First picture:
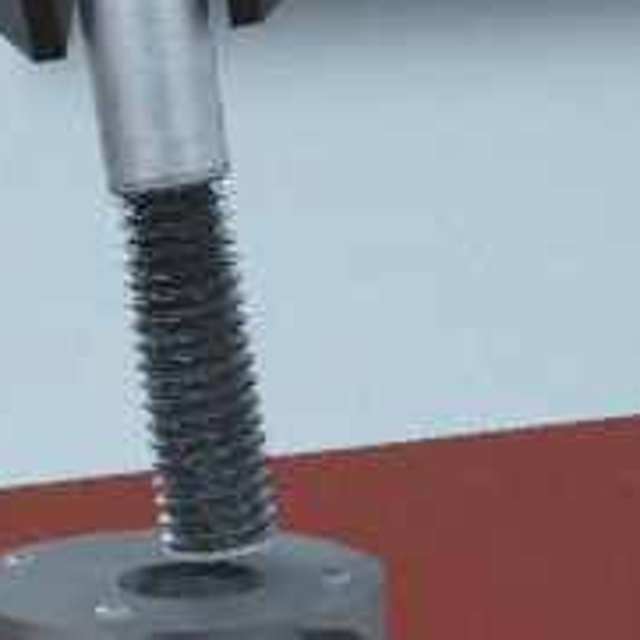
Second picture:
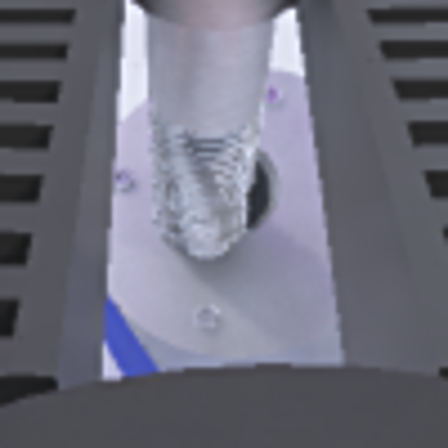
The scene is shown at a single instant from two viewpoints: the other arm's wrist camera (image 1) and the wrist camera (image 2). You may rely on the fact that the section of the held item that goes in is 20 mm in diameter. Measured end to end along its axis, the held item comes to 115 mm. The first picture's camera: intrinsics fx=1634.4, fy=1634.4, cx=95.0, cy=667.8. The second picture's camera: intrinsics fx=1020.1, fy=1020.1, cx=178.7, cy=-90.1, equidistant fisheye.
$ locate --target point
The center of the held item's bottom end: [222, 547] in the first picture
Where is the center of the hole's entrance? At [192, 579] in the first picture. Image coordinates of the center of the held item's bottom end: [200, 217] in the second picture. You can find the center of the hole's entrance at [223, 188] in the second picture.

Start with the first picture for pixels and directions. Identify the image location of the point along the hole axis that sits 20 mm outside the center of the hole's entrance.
[189, 457]

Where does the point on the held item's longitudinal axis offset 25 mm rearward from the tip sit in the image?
[200, 398]

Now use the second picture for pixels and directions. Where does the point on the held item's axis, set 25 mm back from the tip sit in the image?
[203, 169]

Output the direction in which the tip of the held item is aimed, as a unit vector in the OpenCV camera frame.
[0.00, 0.63, 0.78]

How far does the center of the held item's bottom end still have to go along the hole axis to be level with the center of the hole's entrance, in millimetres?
3 mm

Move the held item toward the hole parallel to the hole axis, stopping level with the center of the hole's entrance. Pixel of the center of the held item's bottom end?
[202, 223]

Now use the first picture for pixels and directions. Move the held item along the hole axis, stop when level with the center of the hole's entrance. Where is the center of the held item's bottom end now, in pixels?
[222, 567]

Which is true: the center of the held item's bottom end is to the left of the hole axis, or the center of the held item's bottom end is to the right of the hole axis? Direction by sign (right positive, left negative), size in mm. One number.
5

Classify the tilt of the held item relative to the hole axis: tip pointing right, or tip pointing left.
right

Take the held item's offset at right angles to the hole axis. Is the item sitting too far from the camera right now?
Yes

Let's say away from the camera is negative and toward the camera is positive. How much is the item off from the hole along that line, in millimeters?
-8 mm
